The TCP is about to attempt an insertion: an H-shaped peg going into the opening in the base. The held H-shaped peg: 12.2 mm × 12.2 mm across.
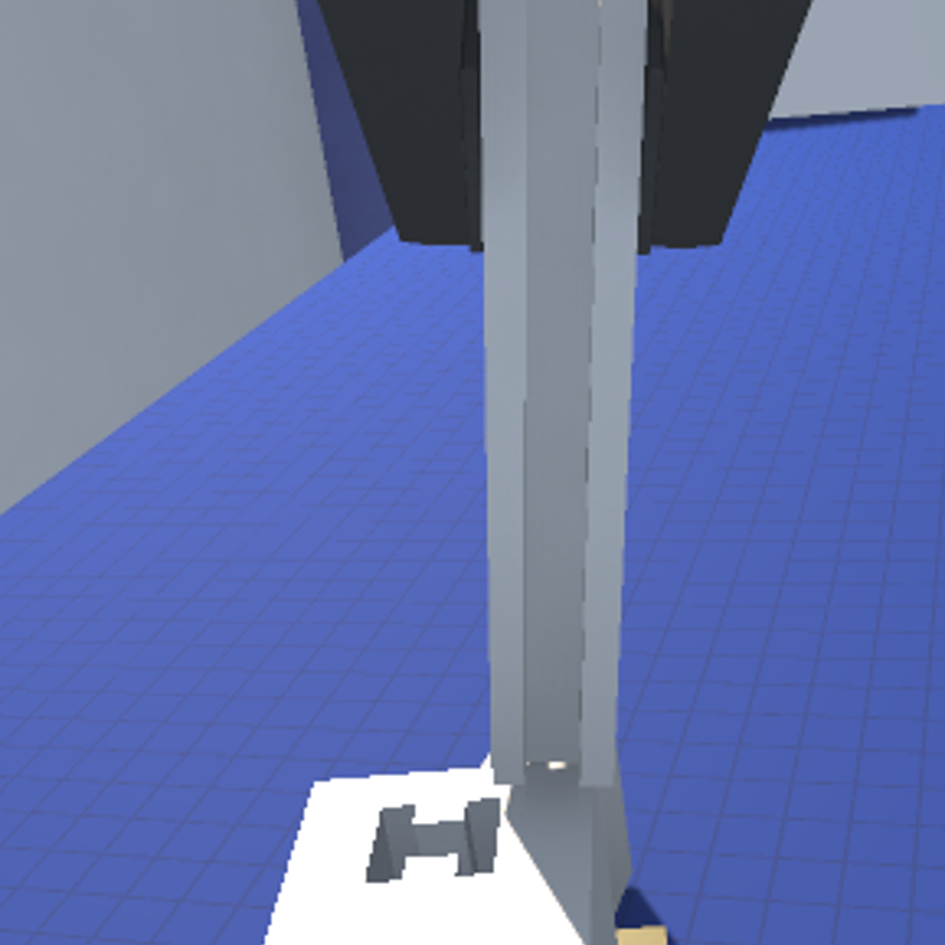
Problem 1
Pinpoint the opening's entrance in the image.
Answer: [435, 838]
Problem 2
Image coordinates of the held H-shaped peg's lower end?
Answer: [552, 749]
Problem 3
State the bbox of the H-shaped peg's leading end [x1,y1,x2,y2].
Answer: [498, 714, 605, 786]
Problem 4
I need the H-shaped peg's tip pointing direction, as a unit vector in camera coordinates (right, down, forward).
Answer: [0.00, 0.84, 0.55]
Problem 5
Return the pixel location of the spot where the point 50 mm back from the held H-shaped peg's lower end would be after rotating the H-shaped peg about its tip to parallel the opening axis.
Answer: [485, 285]
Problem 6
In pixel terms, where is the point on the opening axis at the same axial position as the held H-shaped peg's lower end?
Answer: [432, 824]
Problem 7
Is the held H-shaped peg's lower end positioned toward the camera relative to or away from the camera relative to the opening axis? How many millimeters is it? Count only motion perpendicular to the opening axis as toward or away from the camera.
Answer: Away, 10 mm
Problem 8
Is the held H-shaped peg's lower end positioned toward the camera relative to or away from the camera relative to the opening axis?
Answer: Away
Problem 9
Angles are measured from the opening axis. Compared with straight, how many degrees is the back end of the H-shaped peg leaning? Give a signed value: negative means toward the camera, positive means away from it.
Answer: -11°
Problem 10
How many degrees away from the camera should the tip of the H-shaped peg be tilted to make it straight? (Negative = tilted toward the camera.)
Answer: -11°
